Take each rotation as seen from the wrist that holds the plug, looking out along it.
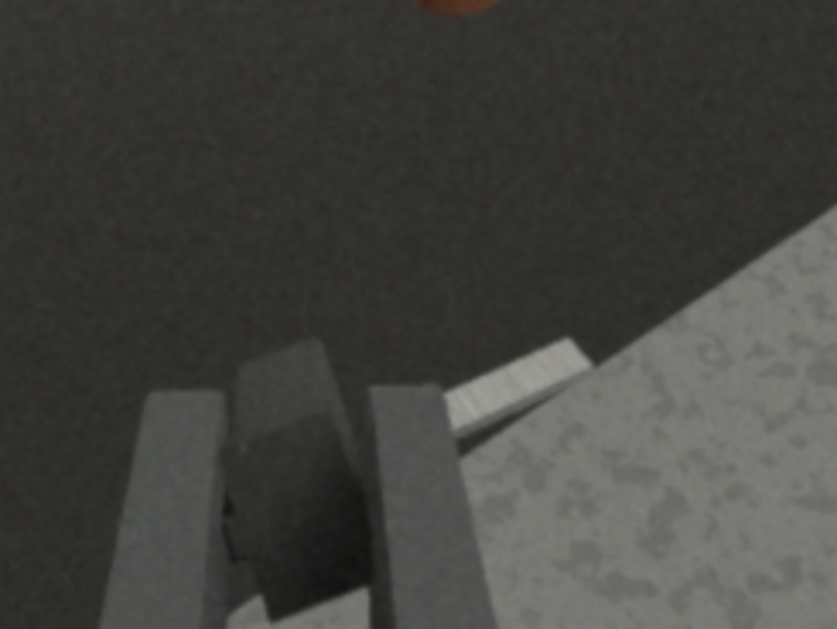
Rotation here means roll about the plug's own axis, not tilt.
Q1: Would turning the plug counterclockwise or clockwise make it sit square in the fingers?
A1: clockwise
